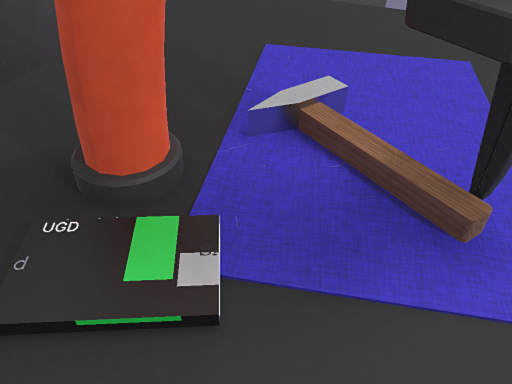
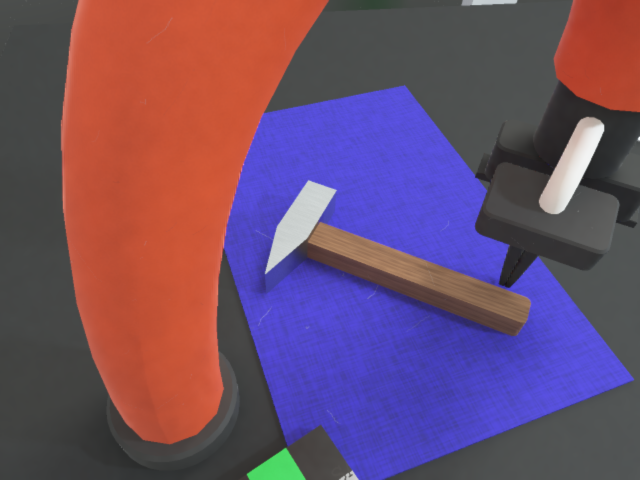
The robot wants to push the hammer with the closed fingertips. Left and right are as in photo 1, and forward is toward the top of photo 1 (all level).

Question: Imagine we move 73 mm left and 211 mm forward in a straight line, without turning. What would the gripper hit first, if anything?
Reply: Nothing
